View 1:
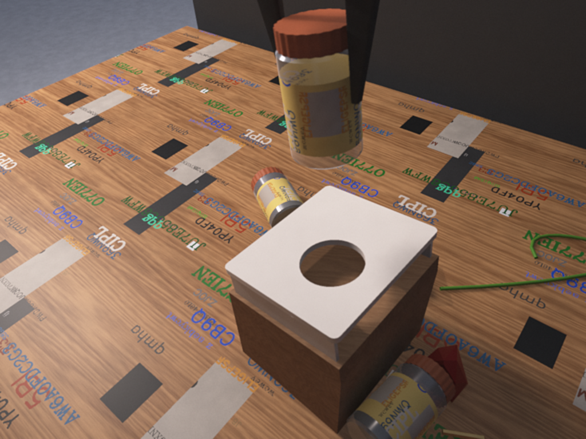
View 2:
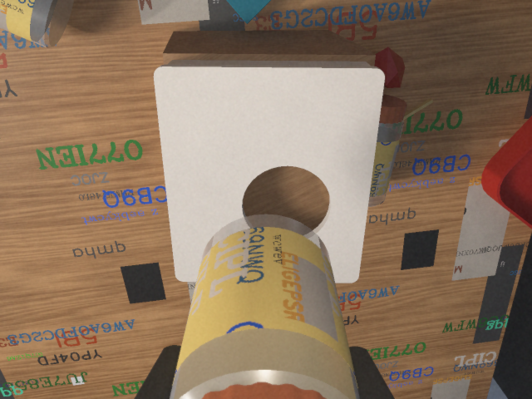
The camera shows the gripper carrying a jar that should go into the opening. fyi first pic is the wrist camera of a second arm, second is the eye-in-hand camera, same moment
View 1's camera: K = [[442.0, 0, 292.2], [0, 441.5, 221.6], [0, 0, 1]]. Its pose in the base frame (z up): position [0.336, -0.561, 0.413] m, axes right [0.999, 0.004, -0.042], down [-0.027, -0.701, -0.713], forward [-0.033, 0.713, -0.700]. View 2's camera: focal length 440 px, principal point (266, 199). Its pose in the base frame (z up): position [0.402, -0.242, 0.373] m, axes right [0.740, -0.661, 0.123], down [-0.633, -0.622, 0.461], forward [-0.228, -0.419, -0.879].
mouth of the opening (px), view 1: (332, 261)
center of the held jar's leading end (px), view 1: (327, 151)
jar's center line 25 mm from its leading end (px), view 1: (323, 116)
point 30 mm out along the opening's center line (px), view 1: (328, 231)
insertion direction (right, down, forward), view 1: [0.14, 0.76, 0.63]
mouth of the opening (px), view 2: (286, 206)
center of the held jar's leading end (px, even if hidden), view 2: (265, 267)
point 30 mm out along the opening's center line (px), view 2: (288, 236)
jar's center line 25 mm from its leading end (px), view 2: (265, 315)
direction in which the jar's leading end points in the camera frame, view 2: [0.00, -0.46, 0.89]
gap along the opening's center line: 79.9 mm
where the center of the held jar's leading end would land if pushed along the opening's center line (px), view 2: (266, 175)
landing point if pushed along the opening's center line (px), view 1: (336, 241)

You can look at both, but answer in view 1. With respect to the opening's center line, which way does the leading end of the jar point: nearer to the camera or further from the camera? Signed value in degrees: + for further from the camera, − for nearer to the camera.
0

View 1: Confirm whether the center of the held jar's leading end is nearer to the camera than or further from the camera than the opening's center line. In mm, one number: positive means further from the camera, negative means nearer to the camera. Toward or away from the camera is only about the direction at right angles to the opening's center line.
+21.1

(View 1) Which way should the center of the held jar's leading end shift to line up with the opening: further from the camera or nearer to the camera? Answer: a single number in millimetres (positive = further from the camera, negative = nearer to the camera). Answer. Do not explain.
-21.1

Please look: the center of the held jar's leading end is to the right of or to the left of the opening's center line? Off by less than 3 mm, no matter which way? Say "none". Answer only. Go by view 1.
right

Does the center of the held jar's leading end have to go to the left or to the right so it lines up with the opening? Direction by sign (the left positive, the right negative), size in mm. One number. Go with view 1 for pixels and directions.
+4.6

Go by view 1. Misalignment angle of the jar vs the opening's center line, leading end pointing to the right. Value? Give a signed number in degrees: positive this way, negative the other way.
0
